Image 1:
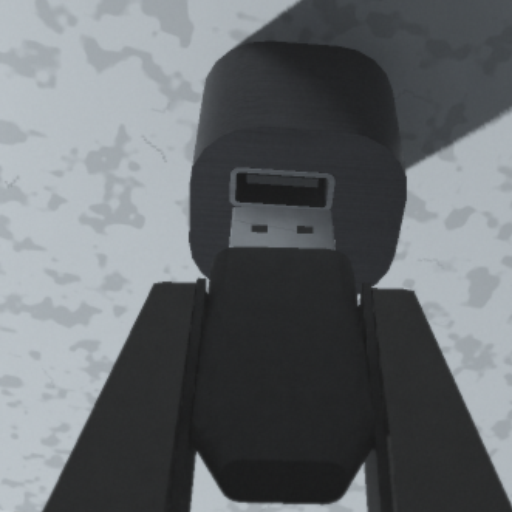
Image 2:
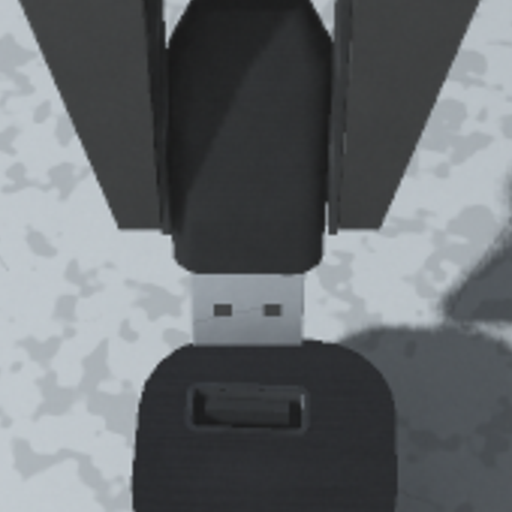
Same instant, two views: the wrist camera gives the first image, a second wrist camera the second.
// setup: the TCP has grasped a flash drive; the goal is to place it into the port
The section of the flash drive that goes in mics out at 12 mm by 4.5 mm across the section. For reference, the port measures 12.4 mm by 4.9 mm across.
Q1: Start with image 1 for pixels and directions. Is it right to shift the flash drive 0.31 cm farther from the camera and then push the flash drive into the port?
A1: Not yet. Tilt the flash drive's back end 10.5 degrees farther from the camera, pivoting on its tip. Roll it 2.5 degrees clockwise, as seen from its back end. Then make that move, and push it straight in.
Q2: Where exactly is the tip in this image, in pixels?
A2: (281, 223)
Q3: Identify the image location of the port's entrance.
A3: (281, 190)
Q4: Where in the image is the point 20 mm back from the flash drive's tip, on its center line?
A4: (282, 313)
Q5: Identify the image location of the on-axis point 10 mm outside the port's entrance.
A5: (280, 236)
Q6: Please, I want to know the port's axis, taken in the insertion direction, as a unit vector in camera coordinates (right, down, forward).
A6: [0.01, -0.67, 0.75]
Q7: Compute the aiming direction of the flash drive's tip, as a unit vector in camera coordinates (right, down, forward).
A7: [0.00, -0.52, 0.85]
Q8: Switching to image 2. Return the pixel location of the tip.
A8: (247, 331)
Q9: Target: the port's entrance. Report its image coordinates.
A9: (247, 408)
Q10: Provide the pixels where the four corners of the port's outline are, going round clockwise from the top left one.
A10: (194, 388), (302, 392), (301, 429), (191, 425)
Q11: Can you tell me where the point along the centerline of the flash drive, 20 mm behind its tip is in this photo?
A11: (248, 195)
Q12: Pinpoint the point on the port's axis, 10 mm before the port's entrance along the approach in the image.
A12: (247, 361)
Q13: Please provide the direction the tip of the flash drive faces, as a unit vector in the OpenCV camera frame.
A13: [-0.01, 0.75, 0.66]
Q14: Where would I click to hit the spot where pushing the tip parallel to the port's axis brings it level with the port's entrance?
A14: (247, 385)
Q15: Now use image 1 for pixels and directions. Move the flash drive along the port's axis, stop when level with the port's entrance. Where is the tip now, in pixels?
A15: (282, 171)
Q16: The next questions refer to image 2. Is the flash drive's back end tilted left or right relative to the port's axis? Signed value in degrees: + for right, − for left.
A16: 0.5
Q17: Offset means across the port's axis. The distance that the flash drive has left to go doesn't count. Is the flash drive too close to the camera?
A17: No.
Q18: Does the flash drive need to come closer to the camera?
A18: Yes.
